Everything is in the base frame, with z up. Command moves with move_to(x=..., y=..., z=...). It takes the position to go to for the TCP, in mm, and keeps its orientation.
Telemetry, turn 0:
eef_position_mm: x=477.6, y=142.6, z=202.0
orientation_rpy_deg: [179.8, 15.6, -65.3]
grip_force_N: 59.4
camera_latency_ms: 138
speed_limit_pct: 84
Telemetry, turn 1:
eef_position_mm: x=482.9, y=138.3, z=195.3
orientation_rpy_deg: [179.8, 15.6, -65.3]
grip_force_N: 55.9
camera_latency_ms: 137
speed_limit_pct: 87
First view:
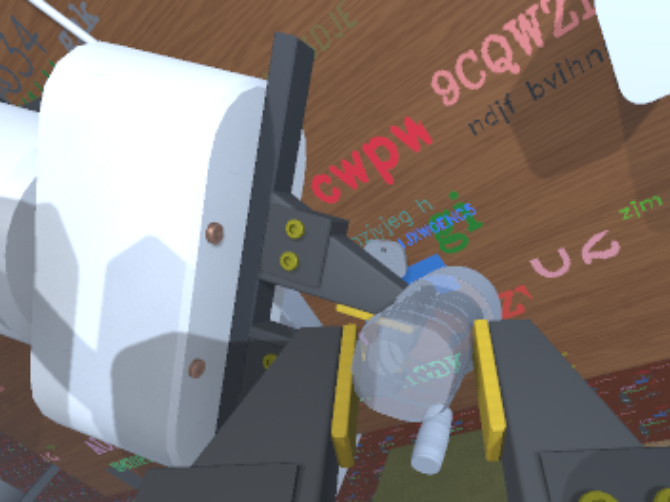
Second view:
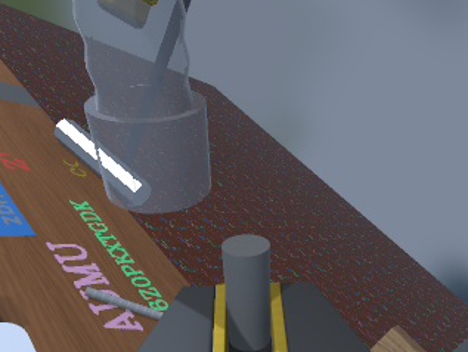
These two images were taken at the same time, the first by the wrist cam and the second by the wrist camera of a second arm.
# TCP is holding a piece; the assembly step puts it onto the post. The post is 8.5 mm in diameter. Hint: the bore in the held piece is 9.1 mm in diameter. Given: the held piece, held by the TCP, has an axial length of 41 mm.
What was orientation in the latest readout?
[179.8, 15.6, -65.3]
